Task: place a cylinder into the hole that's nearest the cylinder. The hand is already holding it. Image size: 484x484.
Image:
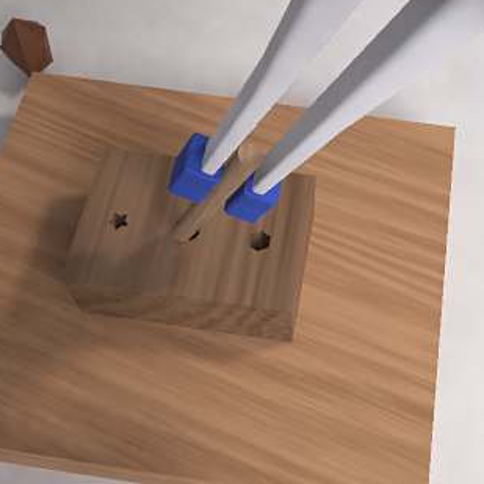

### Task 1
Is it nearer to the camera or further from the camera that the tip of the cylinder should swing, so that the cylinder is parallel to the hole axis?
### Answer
Nearer

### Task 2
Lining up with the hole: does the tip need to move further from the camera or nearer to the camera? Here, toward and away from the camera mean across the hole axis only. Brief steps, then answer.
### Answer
Tip at [181, 231], hole at [188, 230]
Gap along the axis ≈ 2.9 mm
Pushed straight in, it lands at [183, 235]
Its miss has a component of 3.6 px nearer to the camera
Scale that way ≈ 2.69 px/mm
Offset = 3.6 / 2.69 = 1.3 mm
So: Further

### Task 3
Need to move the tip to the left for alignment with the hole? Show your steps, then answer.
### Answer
Tip at [181, 231], hole at [188, 230]
Gap along the axis ≈ 2.9 mm
Pushed straight in, it lands at [183, 235]
Its miss has a component of 6.5 px to the left
Scale that way ≈ 3.16 px/mm
Offset = 6.5 / 3.16 = 2.1 mm
So: No

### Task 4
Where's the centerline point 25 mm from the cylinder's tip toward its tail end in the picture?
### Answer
[208, 202]

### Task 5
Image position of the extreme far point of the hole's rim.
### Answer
[186, 221]

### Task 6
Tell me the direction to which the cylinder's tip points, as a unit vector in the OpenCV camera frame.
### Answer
[-0.45, 0.25, 0.85]
